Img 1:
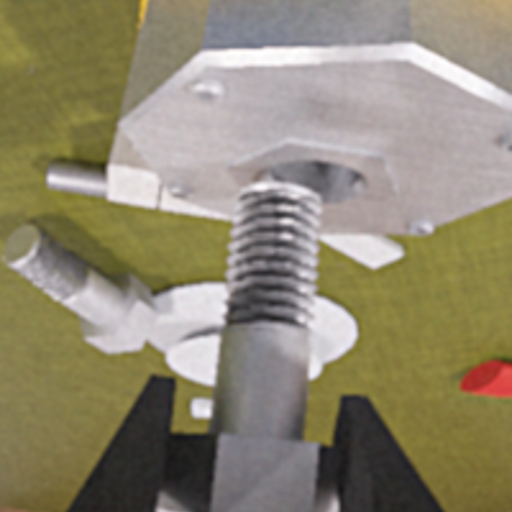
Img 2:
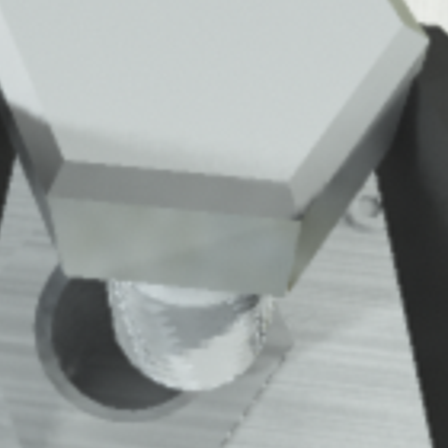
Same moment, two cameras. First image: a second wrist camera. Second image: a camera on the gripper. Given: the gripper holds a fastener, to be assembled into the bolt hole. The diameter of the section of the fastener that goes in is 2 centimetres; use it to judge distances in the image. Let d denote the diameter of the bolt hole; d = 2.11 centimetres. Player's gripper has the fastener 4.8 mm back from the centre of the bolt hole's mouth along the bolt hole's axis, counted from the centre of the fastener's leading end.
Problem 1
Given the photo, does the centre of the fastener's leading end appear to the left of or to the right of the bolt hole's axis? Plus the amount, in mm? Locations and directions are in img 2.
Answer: 8 mm right
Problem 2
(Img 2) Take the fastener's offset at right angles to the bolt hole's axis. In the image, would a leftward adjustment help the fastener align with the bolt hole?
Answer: Yes
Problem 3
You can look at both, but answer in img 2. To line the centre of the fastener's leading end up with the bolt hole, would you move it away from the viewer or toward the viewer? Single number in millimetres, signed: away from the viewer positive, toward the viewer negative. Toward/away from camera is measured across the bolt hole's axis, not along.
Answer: 1
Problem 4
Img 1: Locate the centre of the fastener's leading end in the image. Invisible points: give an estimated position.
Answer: [278, 198]
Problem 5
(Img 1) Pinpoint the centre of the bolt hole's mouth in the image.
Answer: [313, 183]
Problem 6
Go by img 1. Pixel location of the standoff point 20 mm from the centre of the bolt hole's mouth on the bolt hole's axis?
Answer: [308, 265]
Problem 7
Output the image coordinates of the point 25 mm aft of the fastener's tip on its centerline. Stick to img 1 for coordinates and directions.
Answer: [269, 304]
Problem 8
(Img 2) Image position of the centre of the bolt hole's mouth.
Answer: [132, 321]
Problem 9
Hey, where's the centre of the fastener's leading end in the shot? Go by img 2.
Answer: [192, 313]
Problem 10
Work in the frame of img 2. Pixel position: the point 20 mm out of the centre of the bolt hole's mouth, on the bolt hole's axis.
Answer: [125, 267]
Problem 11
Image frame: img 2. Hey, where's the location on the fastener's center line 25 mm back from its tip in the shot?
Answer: [193, 239]
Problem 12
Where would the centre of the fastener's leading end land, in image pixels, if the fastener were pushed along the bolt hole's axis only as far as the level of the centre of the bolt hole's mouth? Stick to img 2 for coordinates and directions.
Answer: [192, 324]
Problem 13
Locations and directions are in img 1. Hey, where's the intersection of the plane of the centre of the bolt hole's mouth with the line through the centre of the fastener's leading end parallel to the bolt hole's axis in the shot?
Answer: [280, 179]
